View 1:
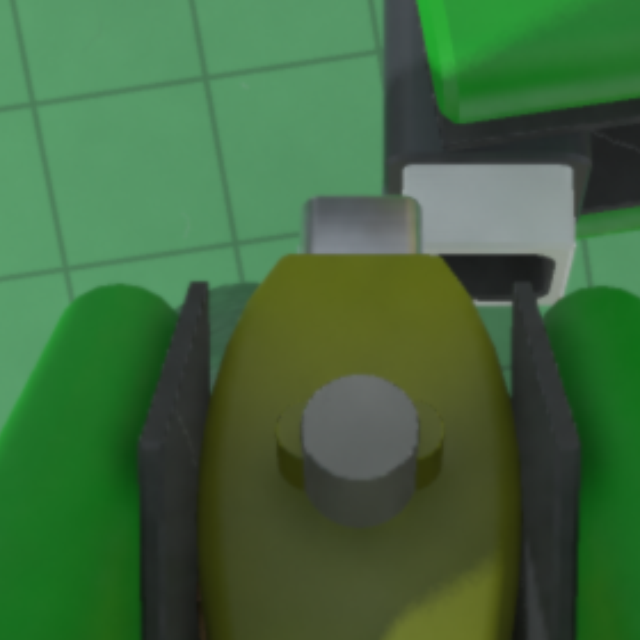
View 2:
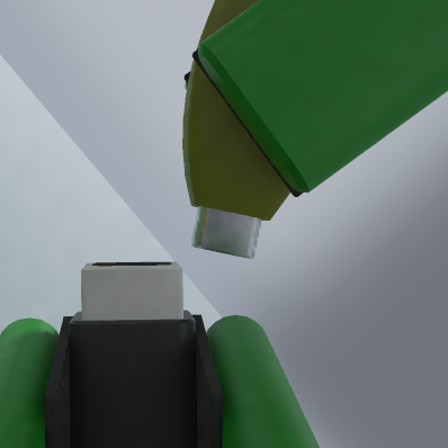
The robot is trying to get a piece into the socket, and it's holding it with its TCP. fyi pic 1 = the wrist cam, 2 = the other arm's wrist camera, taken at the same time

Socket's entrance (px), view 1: (486,278)
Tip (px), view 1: (361,228)
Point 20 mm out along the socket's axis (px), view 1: (492,541)
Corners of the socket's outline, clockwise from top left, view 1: (425,255), (553,255), (543,299), (422,299)
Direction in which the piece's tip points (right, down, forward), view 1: [0.00, -0.77, 0.64]
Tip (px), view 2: (221,252)
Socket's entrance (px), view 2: (131,263)
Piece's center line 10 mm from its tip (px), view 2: (235,181)
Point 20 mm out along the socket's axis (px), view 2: (130,109)
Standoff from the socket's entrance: 1.0 mm
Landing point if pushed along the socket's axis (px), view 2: (221,259)
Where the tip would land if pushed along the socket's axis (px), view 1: (361,215)
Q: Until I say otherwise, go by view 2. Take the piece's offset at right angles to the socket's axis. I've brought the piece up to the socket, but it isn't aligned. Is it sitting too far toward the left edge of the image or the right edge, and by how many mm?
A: The right edge, 12.0 mm
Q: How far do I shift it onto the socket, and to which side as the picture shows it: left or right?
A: 12.0 mm to the left
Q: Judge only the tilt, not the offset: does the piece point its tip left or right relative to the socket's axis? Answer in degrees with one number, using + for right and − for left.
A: -12
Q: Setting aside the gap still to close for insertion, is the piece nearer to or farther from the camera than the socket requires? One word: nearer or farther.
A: farther
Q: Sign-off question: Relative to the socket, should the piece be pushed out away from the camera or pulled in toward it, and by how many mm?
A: In toward the camera, 10.0 mm
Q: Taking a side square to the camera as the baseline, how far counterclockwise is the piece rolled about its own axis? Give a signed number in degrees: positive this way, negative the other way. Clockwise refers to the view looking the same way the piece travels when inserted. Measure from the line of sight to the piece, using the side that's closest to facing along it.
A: 5
